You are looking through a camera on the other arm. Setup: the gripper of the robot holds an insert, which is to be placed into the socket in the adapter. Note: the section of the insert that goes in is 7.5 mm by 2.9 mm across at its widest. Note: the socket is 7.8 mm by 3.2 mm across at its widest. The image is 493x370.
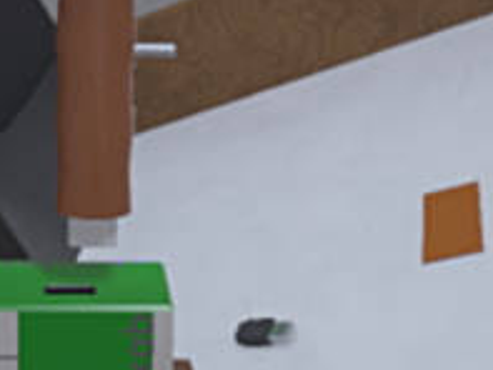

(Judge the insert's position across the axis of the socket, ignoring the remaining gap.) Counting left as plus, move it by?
3.6 mm
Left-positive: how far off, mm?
-3.6 mm
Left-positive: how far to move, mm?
3.6 mm
